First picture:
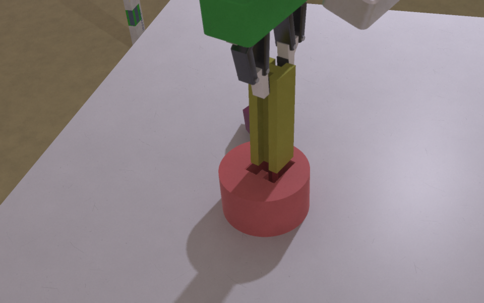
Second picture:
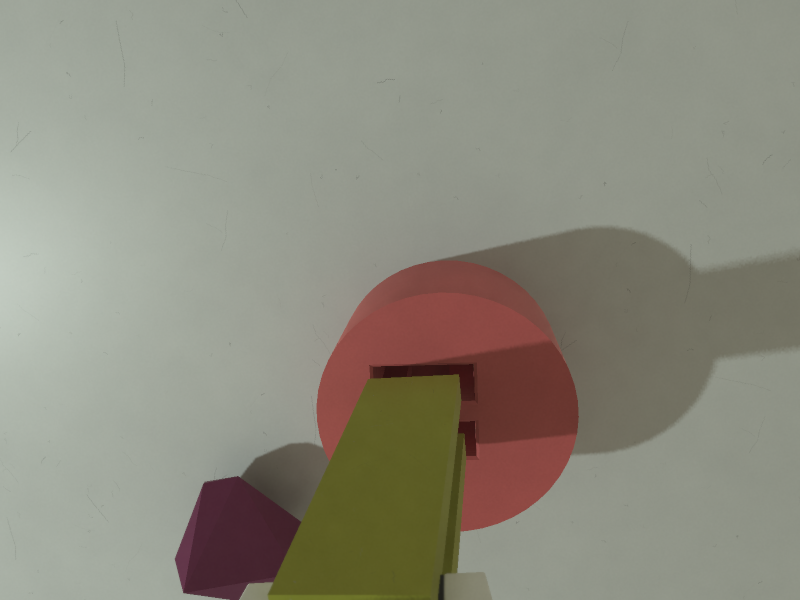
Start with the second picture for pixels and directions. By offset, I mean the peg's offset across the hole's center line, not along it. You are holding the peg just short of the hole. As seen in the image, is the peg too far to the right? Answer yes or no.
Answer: No
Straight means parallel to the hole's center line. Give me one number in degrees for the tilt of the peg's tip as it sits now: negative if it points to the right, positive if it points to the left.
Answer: -3°
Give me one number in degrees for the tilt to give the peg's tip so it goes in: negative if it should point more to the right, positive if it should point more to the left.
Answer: +3°
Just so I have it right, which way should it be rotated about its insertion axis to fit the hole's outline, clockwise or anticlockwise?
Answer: Clockwise
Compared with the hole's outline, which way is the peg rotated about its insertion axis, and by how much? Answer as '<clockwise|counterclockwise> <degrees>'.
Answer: counterclockwise 3
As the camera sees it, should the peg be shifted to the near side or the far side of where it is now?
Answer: the far side
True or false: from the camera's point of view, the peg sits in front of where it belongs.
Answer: True
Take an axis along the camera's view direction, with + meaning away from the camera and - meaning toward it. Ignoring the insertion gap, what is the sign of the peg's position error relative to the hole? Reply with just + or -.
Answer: -
